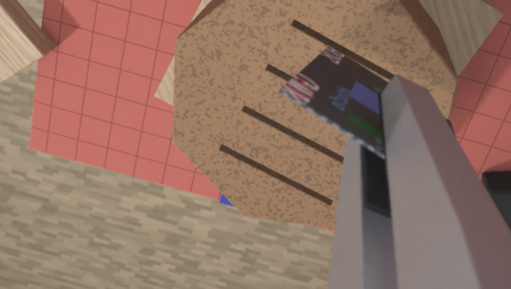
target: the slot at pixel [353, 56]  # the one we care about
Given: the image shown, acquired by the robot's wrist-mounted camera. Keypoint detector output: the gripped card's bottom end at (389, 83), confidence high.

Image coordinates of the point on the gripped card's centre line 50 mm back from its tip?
(384, 115)

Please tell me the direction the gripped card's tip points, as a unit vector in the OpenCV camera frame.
[0.12, -0.12, 0.99]

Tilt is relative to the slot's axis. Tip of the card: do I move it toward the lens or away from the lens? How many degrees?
Toward the lens, 14°

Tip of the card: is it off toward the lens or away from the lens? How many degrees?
Away from the lens, 14°

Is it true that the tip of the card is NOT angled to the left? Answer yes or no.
yes

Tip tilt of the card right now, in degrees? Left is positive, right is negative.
-4°

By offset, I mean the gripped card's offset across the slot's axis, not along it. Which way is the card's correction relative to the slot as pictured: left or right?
Left

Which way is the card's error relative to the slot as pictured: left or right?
Right

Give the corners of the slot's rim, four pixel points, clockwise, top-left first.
(294, 19), (414, 86), (410, 91), (290, 25)

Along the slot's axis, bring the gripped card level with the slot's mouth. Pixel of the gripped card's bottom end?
(387, 68)

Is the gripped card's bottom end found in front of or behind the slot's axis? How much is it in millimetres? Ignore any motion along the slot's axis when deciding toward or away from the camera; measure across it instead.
behind, 6 mm

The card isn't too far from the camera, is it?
Yes, it is.

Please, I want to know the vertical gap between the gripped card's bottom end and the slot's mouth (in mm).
14 mm

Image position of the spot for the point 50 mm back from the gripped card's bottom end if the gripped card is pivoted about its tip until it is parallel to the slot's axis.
(396, 155)
